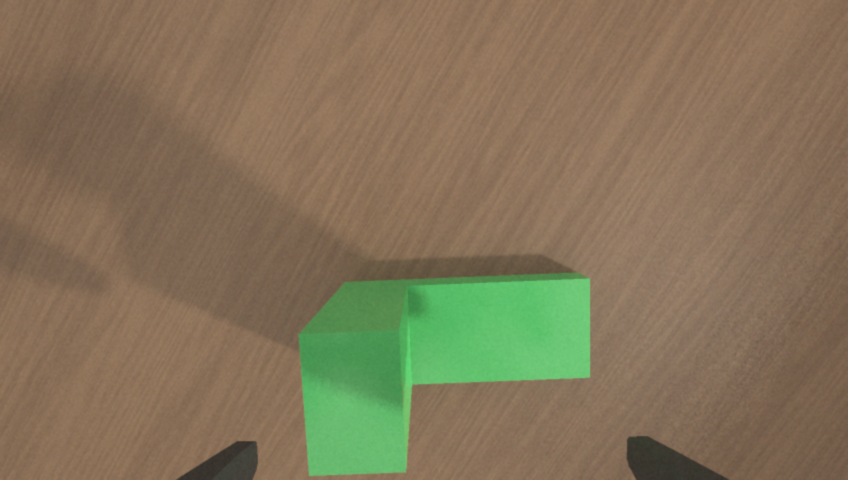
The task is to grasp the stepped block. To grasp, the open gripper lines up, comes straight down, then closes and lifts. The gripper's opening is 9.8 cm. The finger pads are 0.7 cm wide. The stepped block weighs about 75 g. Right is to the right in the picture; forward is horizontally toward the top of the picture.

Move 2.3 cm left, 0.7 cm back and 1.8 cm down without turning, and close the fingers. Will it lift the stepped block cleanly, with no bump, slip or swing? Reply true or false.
true
